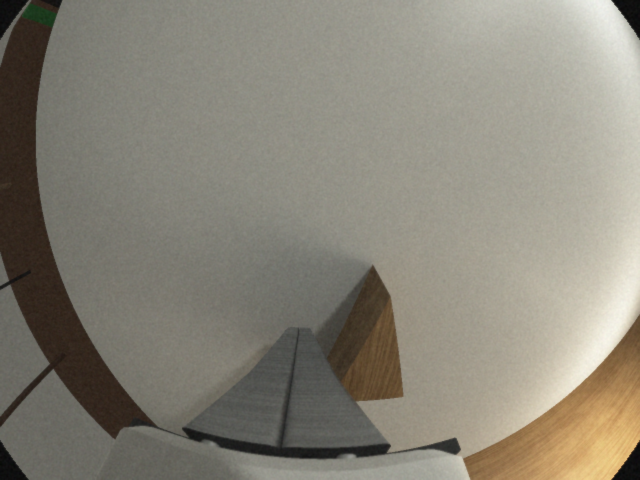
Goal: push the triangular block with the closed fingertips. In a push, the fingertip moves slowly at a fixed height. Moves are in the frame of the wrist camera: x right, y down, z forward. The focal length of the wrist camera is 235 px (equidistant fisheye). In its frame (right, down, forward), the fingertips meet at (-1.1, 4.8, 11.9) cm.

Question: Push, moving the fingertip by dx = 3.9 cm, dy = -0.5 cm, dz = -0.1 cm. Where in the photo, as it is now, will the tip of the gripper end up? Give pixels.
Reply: (372, 321)

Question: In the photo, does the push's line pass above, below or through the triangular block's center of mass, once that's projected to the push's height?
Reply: Above it

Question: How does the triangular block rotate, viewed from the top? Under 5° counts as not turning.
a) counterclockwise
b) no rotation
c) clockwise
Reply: c
